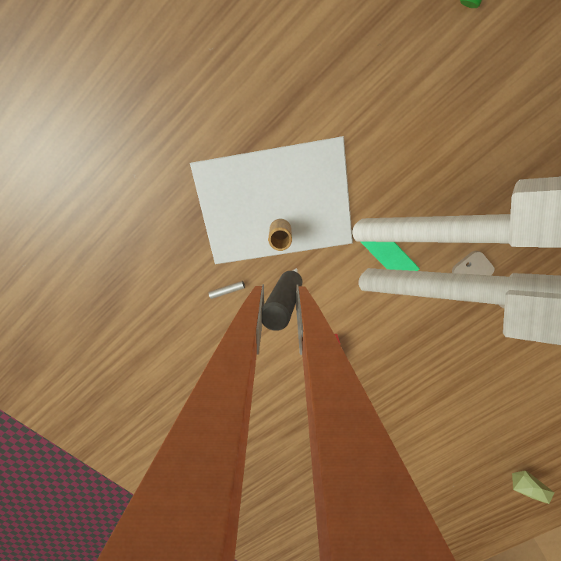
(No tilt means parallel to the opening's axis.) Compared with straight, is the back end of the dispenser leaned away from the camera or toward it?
Toward the camera
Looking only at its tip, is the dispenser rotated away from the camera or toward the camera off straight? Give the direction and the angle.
Away from the camera, 6°
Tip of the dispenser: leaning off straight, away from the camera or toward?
Away
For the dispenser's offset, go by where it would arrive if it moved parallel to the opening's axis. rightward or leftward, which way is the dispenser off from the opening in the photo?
rightward
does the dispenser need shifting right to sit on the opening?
no
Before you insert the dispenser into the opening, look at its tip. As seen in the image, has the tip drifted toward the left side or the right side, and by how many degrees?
The right side, 9 degrees
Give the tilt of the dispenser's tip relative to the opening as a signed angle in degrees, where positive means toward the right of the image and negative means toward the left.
+9°
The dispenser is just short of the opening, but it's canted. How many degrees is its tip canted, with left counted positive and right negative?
-9°
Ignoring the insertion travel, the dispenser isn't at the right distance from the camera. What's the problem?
It's too far from the camera.
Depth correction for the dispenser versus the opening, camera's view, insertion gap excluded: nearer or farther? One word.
nearer
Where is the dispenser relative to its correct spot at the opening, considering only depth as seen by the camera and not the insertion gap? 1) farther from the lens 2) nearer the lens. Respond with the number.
1
